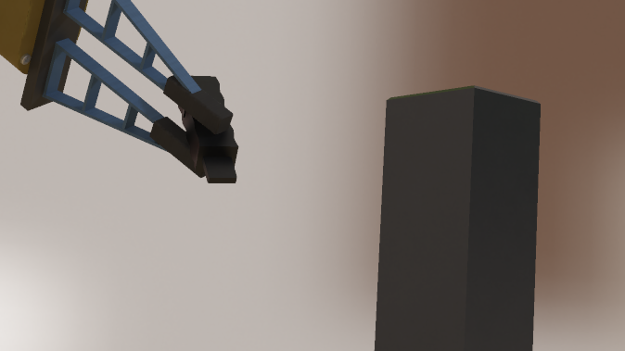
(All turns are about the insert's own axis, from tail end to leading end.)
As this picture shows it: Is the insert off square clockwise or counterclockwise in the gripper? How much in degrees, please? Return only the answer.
7 degrees counterclockwise
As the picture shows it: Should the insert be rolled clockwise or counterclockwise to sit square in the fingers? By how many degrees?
7 degrees clockwise
